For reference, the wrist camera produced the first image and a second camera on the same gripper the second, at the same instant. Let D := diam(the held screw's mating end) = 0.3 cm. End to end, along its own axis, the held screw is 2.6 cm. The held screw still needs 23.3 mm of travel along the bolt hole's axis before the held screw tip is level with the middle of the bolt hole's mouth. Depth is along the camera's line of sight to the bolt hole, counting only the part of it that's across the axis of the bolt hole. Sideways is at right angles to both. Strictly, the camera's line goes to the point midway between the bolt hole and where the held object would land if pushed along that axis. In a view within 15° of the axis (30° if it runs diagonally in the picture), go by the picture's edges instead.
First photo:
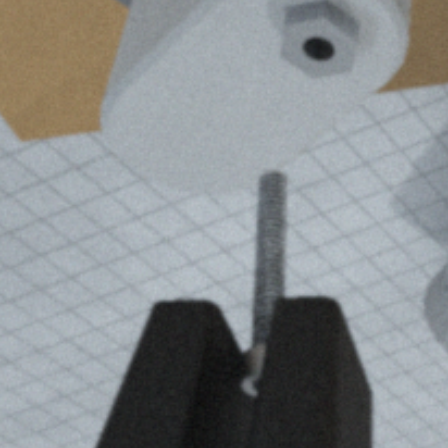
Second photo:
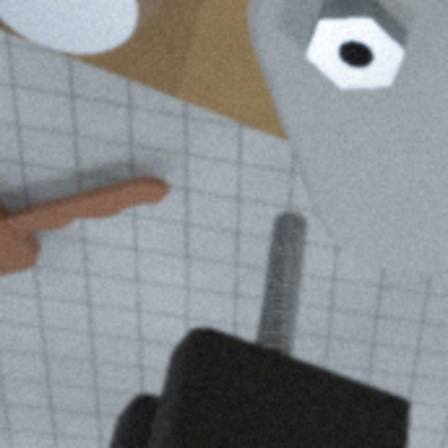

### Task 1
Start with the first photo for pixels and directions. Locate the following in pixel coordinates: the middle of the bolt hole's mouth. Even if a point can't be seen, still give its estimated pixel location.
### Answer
[318, 49]
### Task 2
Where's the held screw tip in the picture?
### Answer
[273, 178]
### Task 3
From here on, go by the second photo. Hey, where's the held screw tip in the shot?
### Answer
[290, 222]
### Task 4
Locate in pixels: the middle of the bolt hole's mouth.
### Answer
[355, 54]
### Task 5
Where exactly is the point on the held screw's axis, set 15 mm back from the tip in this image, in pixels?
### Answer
[274, 344]
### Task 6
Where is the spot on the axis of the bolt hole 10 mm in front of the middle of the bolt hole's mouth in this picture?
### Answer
[342, 119]
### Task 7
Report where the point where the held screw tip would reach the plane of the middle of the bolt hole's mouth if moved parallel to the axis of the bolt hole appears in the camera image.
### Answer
[328, 59]
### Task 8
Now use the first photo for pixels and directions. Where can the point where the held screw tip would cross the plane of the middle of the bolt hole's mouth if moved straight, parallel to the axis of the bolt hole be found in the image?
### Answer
[295, 37]
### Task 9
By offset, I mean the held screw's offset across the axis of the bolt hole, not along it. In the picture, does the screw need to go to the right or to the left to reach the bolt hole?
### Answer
It needs to go to the right.
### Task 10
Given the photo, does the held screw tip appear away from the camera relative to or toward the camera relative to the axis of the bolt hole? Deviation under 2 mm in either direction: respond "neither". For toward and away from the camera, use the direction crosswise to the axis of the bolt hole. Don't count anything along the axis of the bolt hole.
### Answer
neither
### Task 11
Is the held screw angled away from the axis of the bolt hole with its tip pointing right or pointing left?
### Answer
Left
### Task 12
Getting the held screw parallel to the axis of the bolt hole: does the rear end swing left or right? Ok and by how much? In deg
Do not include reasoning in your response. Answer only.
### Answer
Left, 4°
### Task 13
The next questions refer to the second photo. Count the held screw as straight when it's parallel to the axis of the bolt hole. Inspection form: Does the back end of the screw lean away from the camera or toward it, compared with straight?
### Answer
The back end leans 3° toward the camera.
